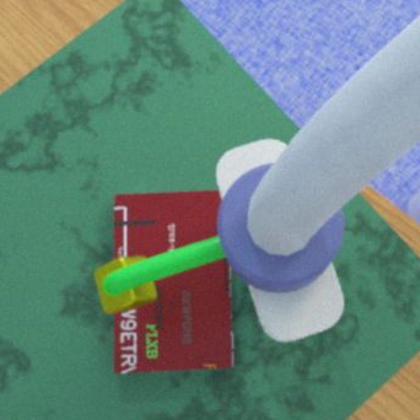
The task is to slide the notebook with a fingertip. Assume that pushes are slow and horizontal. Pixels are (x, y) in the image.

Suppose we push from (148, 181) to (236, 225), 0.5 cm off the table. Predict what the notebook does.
It slides, and turns clockwise by about 25° (seen from above).

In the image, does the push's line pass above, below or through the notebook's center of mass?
Above it

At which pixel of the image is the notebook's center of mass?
(173, 279)
